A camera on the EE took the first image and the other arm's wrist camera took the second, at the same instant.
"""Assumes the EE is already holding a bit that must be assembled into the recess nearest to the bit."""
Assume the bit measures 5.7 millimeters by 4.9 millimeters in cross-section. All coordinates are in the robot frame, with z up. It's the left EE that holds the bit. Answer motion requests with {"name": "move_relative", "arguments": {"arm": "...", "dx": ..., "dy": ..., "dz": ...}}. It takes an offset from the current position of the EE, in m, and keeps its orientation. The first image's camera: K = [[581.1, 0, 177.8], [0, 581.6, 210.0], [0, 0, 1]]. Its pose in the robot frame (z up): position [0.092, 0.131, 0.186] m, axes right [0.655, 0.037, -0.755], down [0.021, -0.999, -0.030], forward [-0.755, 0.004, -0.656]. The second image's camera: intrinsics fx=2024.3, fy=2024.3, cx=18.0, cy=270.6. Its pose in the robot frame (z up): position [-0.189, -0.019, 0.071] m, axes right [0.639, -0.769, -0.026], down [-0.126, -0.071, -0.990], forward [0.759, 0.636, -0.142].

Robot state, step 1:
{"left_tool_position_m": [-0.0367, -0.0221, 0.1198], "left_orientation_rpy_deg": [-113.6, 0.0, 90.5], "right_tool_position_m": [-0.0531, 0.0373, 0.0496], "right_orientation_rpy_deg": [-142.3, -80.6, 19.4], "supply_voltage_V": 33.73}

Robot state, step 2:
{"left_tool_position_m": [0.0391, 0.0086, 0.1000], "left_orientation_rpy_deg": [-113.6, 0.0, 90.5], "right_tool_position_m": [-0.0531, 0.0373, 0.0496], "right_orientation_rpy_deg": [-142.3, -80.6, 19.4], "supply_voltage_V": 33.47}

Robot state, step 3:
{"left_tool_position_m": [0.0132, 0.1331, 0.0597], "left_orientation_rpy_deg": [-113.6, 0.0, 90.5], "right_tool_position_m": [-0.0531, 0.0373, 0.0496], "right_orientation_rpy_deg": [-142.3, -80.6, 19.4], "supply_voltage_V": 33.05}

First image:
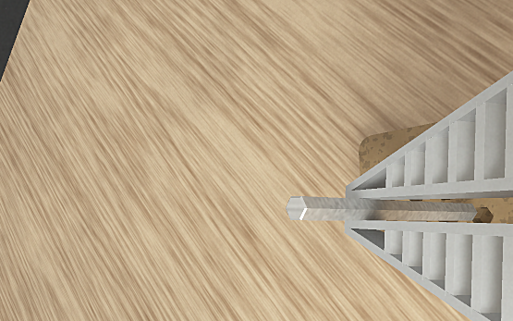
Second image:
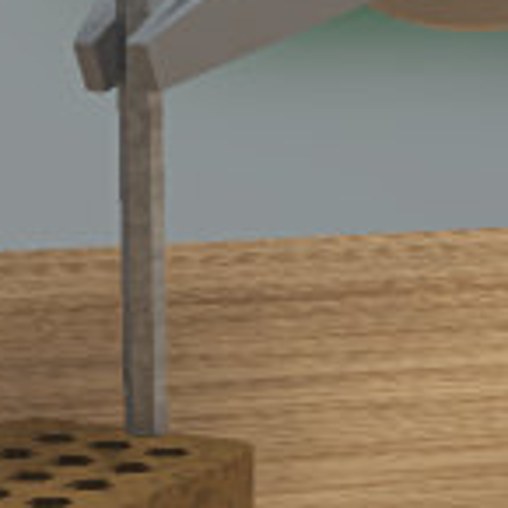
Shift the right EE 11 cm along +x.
{"name": "move_relative", "arguments": {"arm": "right", "dx": 0.1100, "dy": 0.0000, "dz": 0.0000}}
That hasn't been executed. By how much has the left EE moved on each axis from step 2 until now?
[-0.0259, 0.1245, -0.0403]
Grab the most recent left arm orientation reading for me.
[-113.6, 0.0, 90.5]
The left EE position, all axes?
[0.0132, 0.1331, 0.0597]
